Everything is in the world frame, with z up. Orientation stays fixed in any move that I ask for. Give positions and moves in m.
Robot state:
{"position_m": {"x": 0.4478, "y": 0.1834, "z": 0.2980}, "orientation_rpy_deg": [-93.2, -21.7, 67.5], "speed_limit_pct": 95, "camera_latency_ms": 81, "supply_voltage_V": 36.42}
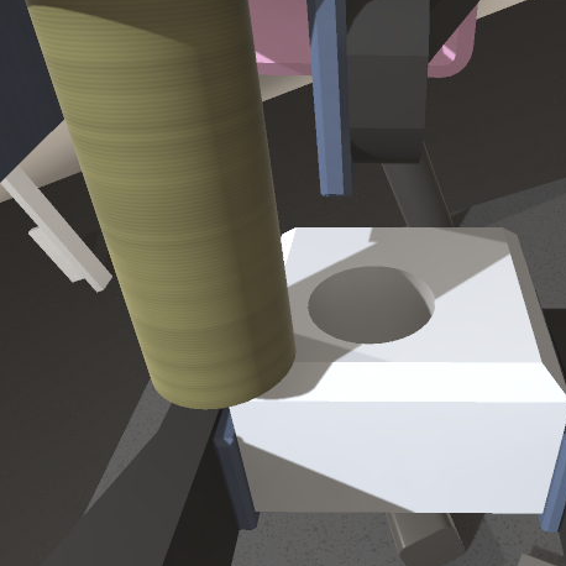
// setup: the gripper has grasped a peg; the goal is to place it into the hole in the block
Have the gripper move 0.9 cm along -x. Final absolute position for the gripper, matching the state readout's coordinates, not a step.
{"x": 0.4388, "y": 0.1834, "z": 0.2980}
